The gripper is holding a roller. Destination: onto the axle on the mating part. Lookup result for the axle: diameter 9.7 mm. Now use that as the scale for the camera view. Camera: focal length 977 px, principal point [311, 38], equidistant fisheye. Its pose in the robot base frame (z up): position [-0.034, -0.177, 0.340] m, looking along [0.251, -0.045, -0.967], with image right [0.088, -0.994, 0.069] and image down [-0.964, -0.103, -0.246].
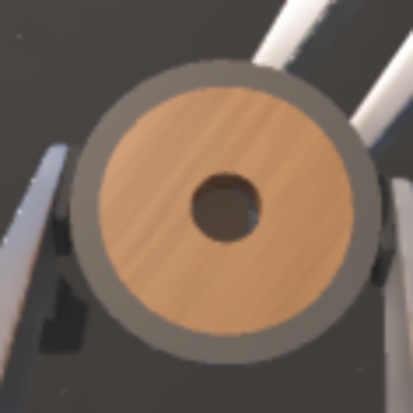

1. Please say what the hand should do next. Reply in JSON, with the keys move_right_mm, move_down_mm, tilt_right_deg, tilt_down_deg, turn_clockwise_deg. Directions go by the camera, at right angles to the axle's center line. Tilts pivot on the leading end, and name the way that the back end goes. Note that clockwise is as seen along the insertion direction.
{"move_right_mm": -1.3, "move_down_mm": -1.1, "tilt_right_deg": -9, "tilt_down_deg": 2, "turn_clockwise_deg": 0}
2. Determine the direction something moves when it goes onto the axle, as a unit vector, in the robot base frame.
[-0.09, -0.12, -0.99]
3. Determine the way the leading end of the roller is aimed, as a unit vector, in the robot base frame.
[-0.13, 0.02, -0.99]
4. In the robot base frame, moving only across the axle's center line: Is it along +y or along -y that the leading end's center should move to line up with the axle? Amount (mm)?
1.4 mm +y
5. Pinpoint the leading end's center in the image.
[225, 219]
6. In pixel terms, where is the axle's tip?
[220, 217]
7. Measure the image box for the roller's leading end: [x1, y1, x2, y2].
[78, 80, 371, 367]
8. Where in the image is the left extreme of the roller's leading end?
[78, 213]
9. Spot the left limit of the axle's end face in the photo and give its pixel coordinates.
[191, 217]
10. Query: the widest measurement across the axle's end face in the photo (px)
60
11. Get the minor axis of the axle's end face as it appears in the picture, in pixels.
58
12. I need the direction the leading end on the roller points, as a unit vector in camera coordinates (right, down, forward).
[-0.10, 0.37, 0.92]
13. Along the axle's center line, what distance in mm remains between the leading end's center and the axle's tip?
Hard to tell when looking along the axis: roughly 0 to 9 mm. A side view would settle it.
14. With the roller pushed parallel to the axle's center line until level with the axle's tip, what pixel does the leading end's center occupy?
[228, 224]
